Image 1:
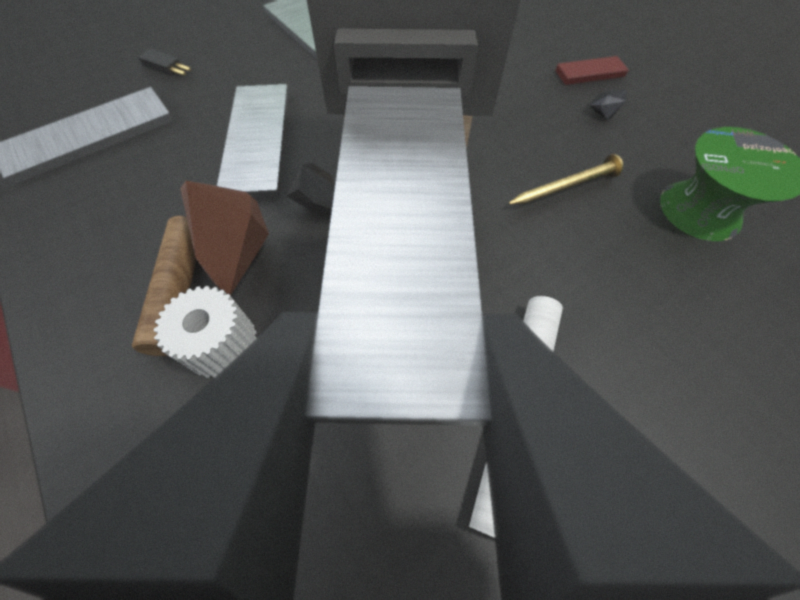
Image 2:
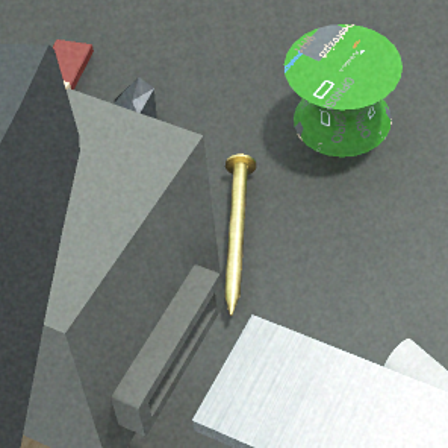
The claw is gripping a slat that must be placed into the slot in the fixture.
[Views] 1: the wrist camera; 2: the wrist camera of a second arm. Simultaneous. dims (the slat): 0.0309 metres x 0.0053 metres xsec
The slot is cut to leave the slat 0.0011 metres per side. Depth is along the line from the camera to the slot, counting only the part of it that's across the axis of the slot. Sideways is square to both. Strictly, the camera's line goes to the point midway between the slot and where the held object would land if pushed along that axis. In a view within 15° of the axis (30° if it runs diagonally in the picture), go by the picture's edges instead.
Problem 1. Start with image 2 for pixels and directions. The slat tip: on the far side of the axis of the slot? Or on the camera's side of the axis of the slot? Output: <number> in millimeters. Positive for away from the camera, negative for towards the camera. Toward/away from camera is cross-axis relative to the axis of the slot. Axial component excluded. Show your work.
Image 2: tip at (223, 370), slot at (184, 352)
Image 1: tip at (404, 95), slot at (405, 70)
Let g be the gap along the axis, d the offset away from image 2's camera, and s the offset downward in image 2
s ≈ 0.4 mm
In image 2 it looks 10.8 mm out along the axis: 0.95 g + 0.32 d = 10.8
In image 1 it looks 6.1 mm out along the axis: 0.51 g + 0.79 d + 0.35 s = 6.1
Solving: g = 11.3 mm, d = 0.3 mm
Answer: 0.3

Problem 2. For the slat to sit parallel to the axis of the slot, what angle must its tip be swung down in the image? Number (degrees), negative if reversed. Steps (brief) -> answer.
Tip at (223, 370)
30 mm back along its center line: (332, 415)
If it were straight, that would be at (332, 415)
The difference has a component of 0.7 px down in the image
At about 4.38 px/mm, that's 0.7 / 4.38 = 0.2 mm
Its rear end leans asin(0.2 / 30) = 0° that way
Answer: 0
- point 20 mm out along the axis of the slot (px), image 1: (405, 114)
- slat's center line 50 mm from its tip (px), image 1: (401, 237)
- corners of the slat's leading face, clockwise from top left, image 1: (348, 86), (460, 87), (457, 105), (350, 103)
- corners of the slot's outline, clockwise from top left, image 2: (214, 291), (216, 307), (151, 417), (148, 402)
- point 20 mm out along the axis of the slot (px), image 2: (254, 381)
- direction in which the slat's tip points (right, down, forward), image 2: [-0.93, -0.28, 0.25]
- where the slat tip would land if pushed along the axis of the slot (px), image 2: (184, 354)
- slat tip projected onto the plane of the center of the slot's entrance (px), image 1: (404, 72)
